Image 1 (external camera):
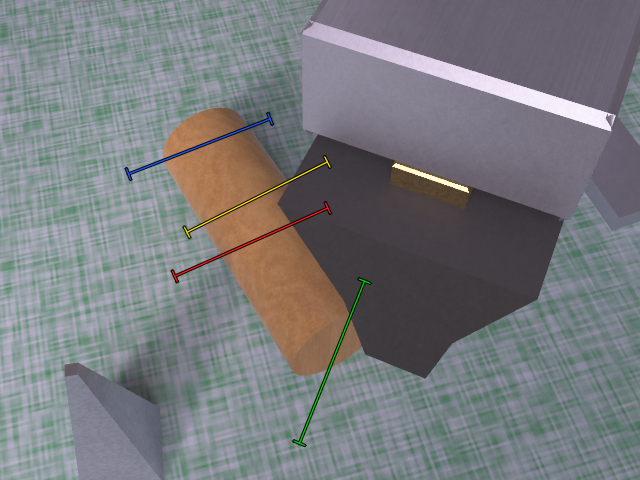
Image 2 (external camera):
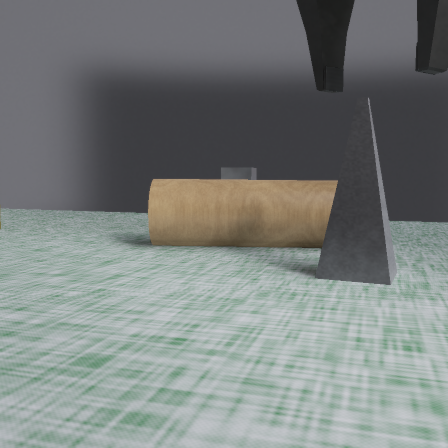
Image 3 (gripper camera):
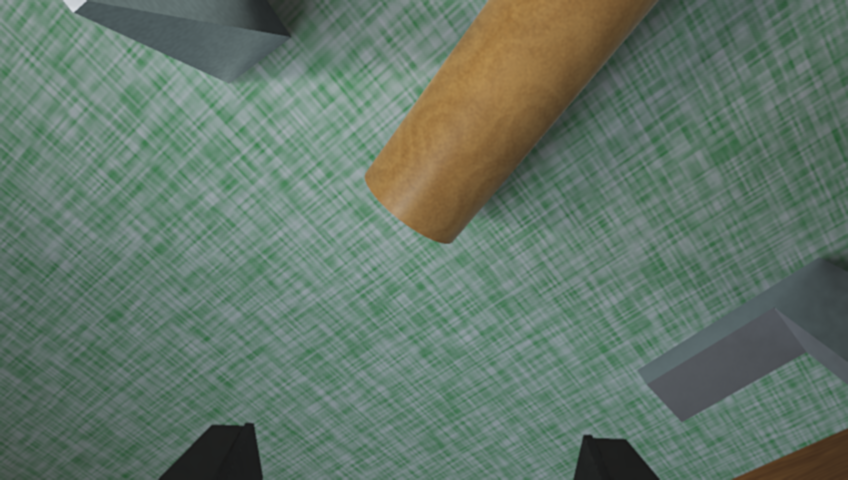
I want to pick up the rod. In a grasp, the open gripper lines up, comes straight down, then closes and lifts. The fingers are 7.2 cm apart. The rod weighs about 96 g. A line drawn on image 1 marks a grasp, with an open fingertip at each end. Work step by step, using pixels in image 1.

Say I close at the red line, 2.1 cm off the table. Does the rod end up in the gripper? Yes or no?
Open fingertips: [174, 276] and [327, 208]
Way in: clear.
The fingers overlap it by 2.0 cm from their tips.
Width at the pads: 4.1 cm
Once gripped, the pads press on it head-on.
Weight: about 96 g
Center of mass: [265, 234], 0.1 cm horizontally from the middle of where it's gripped
The pads can hold that.
Answer: Yes
